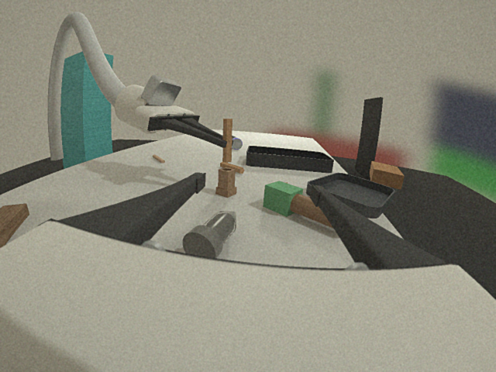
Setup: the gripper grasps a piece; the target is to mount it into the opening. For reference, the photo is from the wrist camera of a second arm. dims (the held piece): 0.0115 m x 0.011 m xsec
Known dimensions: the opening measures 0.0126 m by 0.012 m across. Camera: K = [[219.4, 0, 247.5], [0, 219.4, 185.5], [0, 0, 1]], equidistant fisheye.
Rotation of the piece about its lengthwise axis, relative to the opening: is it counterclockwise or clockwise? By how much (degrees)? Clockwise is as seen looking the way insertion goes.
Hard to tell from this view: somewhere between 0° and 52° counterclockwise. I'd look again from closer, or from another side.

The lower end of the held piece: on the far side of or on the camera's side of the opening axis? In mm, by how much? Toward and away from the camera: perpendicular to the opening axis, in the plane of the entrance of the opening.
Hard to tell from this view: probably between 6.0 mm to the camera's side and 15.0 mm to the far side. I'd look again from closer, or from another side.

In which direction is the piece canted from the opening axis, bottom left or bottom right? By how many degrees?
Right, 1°

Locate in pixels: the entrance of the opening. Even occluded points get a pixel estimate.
(226, 169)

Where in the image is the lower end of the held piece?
(227, 161)

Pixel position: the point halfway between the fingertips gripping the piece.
(228, 144)

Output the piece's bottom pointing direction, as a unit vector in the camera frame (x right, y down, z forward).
[-0.04, 0.93, 0.36]

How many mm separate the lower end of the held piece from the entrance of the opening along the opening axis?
9.7 mm

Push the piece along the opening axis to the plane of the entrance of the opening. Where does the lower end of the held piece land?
(227, 168)
